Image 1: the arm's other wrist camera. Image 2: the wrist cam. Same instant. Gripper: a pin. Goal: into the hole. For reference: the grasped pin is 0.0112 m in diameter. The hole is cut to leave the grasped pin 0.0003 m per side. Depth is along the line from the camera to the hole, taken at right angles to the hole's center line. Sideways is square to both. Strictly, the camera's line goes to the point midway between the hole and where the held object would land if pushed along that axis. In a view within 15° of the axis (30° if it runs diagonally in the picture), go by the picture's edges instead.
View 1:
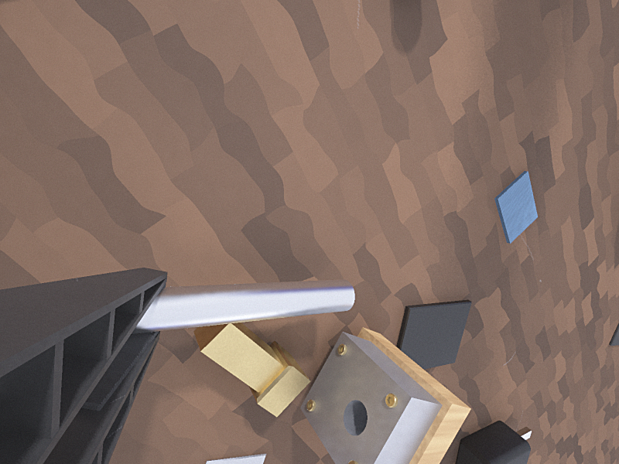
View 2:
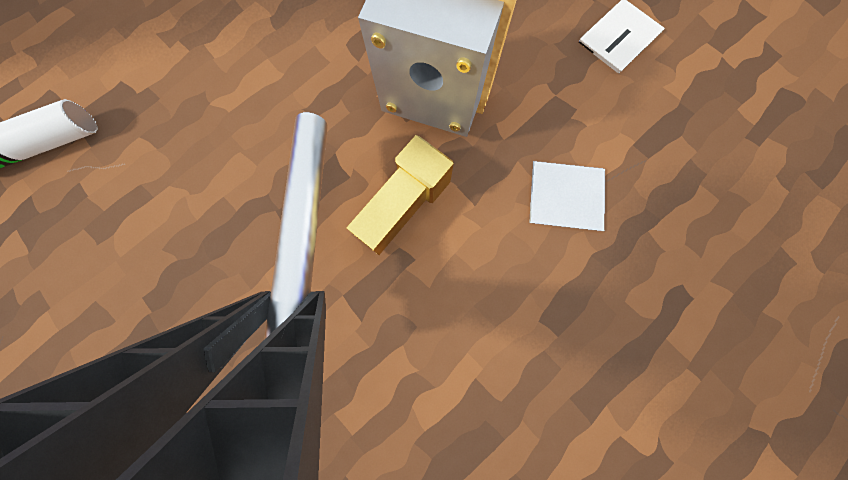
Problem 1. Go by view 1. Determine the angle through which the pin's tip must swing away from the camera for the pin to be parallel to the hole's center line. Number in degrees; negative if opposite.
1
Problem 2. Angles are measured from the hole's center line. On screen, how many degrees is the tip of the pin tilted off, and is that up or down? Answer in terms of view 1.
21°, up
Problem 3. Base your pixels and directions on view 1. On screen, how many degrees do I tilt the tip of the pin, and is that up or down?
21°, down
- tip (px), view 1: (344,295)
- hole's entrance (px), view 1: (355,417)
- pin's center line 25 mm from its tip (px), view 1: (284,299)
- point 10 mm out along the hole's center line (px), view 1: (335,414)
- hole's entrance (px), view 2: (426,77)
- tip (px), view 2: (311,123)
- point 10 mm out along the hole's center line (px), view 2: (416,102)
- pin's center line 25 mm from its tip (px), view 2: (304,184)
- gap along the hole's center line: 21.3 mm
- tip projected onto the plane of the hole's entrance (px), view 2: (333,75)
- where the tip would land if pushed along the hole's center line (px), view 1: (382,311)
